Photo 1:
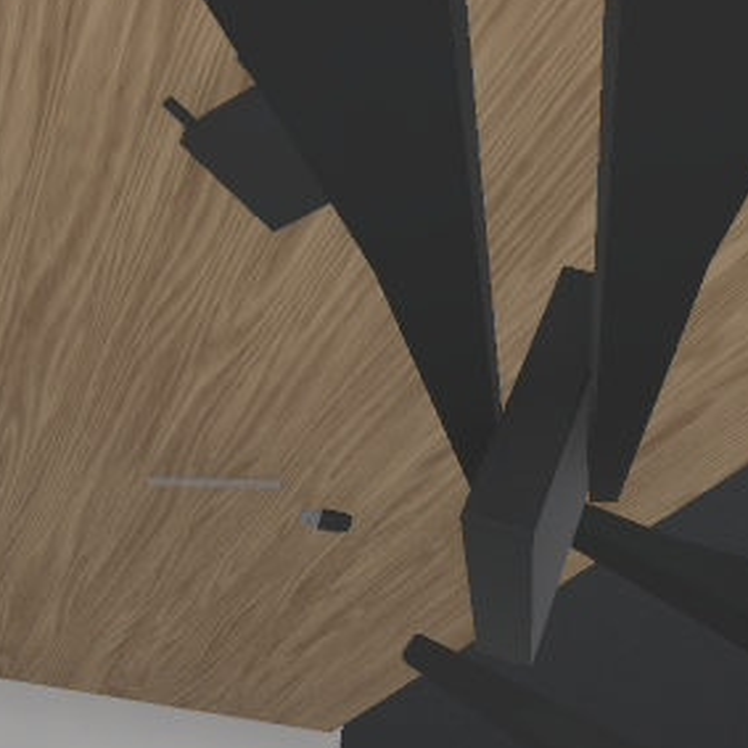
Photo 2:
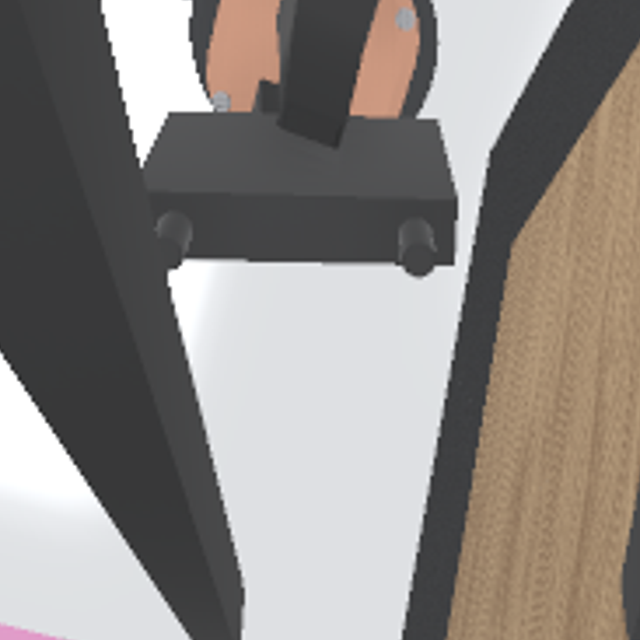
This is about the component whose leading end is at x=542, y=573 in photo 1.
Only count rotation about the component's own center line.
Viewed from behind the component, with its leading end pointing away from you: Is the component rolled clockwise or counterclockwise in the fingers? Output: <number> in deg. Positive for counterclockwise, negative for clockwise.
-18
